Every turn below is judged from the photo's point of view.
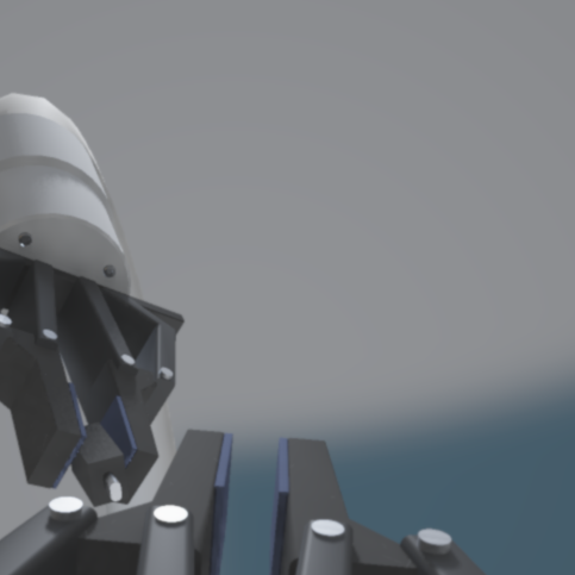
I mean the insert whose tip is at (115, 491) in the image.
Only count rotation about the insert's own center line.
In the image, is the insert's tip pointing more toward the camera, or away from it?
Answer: toward
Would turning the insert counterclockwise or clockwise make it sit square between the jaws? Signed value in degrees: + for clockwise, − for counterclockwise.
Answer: 30
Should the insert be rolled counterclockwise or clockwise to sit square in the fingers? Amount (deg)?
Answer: clockwise, 30°
